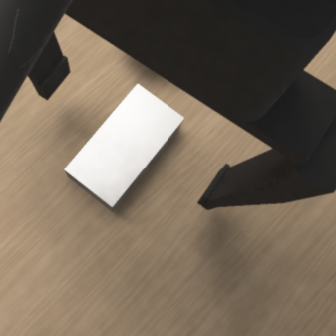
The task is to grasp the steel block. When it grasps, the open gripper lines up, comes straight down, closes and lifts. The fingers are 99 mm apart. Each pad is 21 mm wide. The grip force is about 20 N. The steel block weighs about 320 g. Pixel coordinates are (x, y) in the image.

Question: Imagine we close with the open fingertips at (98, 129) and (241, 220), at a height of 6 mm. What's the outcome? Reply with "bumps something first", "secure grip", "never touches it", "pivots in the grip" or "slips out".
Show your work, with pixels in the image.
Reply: Way in: clear.
The fingers overlap it by 12 mm from their tips.
Width at the pads: 33 mm
Once gripped, the pads press on it head-on.
Weight: about 320 g
Center of mass: (124, 148), 2 mm horizontally from the middle of where it's gripped
The pads can hold that.
Answer: secure grip
